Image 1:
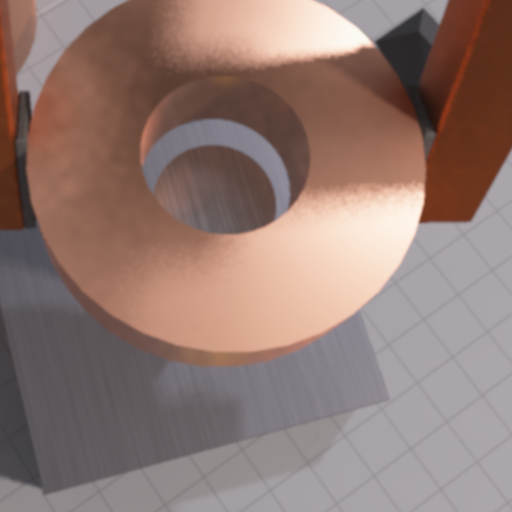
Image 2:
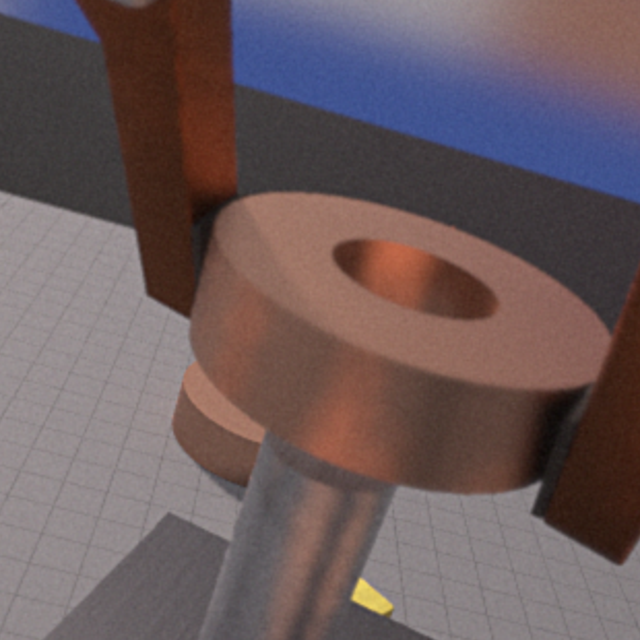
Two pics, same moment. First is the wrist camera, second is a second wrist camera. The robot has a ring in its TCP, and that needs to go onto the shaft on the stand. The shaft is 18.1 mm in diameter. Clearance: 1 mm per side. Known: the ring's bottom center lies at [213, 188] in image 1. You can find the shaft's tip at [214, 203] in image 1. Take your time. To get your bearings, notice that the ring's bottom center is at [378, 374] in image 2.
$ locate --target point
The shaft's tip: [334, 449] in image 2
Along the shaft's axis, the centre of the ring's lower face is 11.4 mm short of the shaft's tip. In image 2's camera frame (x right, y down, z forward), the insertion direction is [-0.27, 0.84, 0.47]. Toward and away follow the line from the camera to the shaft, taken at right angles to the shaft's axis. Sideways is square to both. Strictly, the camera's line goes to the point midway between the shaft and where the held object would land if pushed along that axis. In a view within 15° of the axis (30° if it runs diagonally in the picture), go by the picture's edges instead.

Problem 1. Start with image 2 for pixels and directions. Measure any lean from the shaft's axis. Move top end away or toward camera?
away
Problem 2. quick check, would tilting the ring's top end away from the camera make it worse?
no
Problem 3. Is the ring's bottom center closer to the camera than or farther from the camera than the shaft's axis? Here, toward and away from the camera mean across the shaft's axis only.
Farther
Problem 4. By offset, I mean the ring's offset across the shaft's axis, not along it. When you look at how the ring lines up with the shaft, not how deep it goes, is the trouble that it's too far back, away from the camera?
Yes
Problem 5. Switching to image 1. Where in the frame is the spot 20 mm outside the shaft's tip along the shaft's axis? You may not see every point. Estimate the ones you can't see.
[233, 157]
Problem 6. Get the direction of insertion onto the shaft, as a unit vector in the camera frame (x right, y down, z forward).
[-0.01, 0.27, 0.96]
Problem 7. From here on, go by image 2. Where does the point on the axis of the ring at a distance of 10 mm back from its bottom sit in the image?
[406, 302]
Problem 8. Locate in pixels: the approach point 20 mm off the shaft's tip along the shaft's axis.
[386, 308]
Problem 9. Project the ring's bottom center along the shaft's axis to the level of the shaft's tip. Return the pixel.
[349, 452]
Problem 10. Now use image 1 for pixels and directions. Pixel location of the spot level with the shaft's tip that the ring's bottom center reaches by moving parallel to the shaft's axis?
[204, 212]
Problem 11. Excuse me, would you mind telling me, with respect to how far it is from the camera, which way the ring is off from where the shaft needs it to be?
Too near the camera
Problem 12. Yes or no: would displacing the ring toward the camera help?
No
